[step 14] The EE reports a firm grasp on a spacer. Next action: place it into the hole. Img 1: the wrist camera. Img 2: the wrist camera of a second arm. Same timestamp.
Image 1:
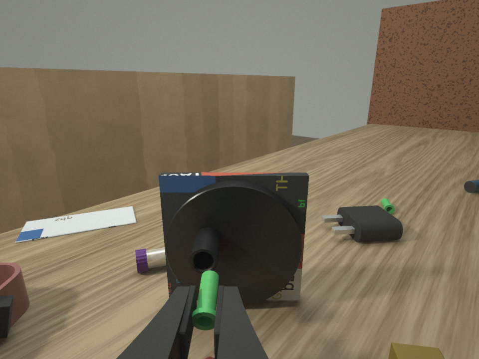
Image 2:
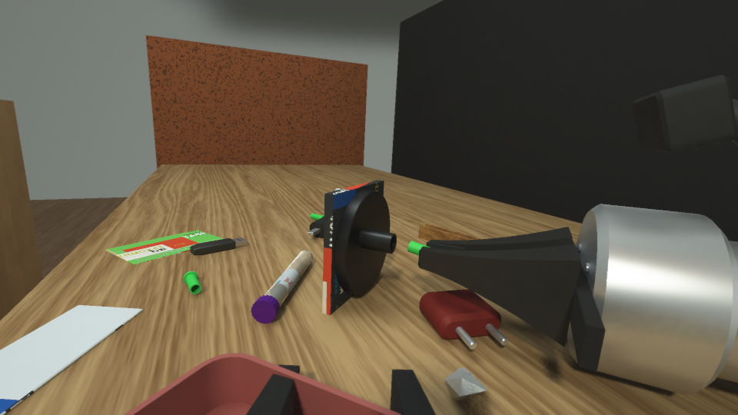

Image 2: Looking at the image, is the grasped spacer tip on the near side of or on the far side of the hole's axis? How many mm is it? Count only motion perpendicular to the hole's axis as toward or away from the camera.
Far side, 4.1 mm
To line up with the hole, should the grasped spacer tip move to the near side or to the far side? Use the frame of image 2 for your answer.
Near side
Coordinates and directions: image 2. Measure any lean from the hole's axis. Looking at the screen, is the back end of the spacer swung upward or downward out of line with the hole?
downward
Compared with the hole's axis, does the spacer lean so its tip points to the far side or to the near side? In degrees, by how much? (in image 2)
Near side, 3°
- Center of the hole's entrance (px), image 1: (203, 261)
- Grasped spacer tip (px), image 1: (210, 276)
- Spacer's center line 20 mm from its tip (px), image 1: (205, 318)
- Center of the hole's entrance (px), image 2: (393, 243)
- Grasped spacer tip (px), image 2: (409, 246)
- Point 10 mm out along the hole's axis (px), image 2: (408, 246)
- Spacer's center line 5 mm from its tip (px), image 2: (417, 248)
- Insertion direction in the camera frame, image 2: [-0.90, -0.13, 0.41]
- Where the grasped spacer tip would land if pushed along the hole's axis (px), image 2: (395, 243)
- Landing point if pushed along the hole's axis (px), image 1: (212, 263)
